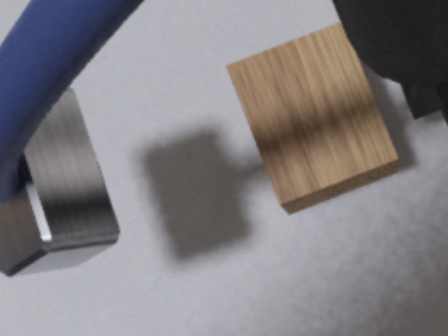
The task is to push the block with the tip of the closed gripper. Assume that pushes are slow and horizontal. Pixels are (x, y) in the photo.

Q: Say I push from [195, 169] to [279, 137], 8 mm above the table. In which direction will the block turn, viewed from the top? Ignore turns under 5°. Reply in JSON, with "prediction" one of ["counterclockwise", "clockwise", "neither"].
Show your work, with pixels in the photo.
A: In the photo, it goes mostly right.
The center of mass is at [315, 121]. Projected to the push's height, it's at [316, 125].
The push's line passes through the center of mass.
Pushing right, through the center of mass, slides it with almost no turn.
Answer: {"prediction": "neither"}
